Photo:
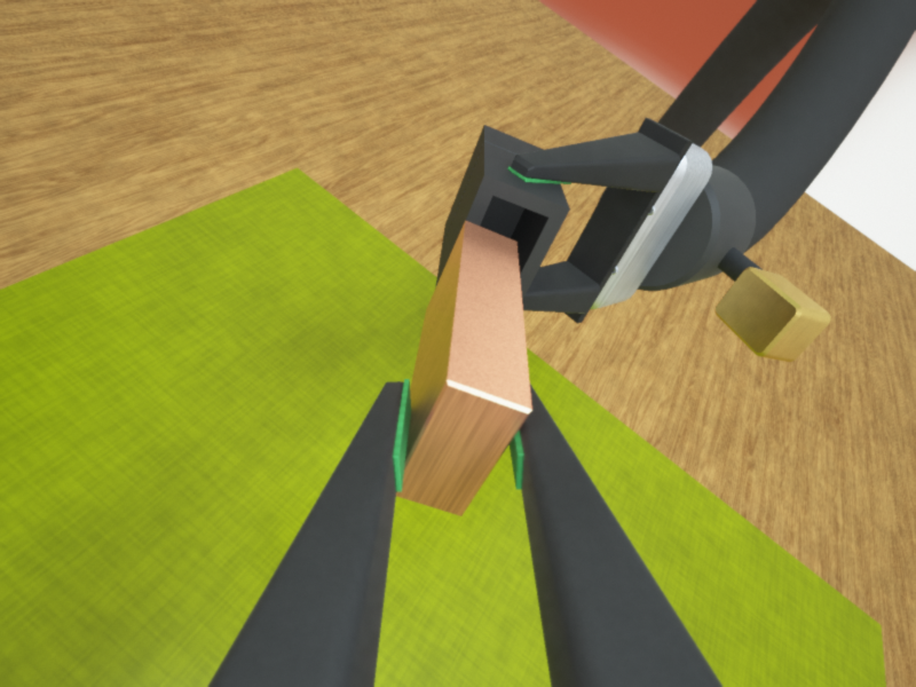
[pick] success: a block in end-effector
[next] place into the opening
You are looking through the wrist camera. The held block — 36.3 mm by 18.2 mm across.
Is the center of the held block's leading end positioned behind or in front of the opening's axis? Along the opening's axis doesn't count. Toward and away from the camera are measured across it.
Behind
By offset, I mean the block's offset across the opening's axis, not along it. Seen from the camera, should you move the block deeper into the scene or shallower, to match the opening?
Shallower
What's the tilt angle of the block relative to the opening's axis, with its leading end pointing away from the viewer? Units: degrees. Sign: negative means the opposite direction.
0.3
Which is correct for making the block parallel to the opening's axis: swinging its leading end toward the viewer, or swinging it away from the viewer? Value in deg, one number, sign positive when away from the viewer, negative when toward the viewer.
-0.3
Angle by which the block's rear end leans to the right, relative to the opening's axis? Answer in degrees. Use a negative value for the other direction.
-0.9
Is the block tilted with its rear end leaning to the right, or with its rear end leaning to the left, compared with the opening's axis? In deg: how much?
Left, 0.9°
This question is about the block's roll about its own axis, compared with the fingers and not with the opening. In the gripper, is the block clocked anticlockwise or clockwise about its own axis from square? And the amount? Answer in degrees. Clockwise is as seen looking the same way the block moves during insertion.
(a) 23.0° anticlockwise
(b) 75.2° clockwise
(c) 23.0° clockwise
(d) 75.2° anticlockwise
c
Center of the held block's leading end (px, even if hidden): [469, 276]
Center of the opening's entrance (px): [498, 255]
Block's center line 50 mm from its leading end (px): [462, 362]
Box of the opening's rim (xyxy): [451, 195, 549, 308]
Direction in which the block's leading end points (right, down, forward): [0.05, -0.56, 0.83]
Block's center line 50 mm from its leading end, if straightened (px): [465, 363]
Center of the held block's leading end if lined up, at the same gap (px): [498, 268]
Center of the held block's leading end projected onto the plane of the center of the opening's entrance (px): [470, 263]
